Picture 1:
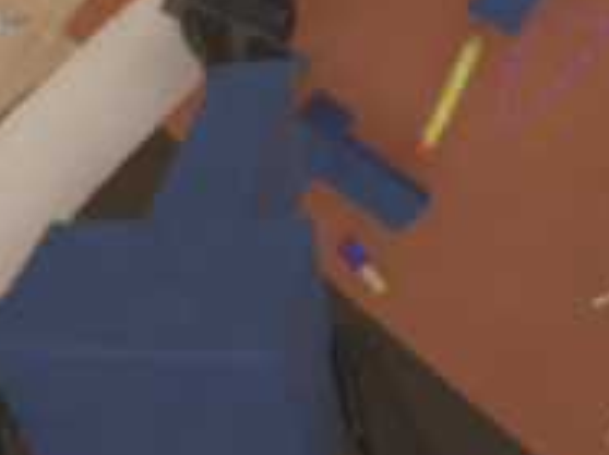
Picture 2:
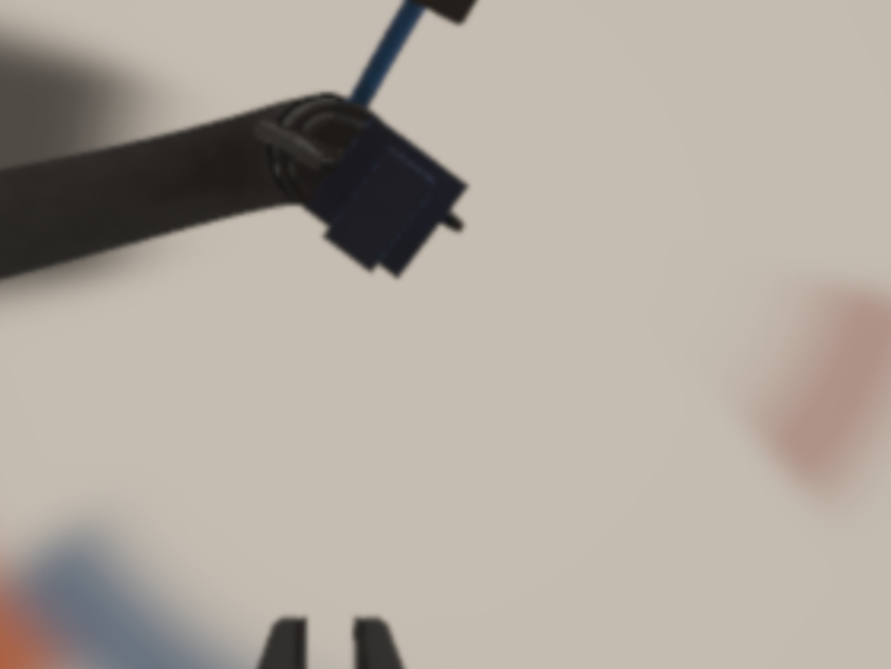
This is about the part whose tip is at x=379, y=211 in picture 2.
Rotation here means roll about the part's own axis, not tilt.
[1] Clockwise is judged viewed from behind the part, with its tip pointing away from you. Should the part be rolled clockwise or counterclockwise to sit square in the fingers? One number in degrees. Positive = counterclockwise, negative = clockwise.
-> -12
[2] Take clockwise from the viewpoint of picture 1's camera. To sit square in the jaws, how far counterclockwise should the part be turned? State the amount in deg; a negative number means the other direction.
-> -12
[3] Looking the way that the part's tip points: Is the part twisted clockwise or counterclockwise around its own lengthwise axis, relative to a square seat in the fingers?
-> Counterclockwise
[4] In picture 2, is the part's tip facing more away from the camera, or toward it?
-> Toward
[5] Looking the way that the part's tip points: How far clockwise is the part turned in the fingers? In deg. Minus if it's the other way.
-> -12
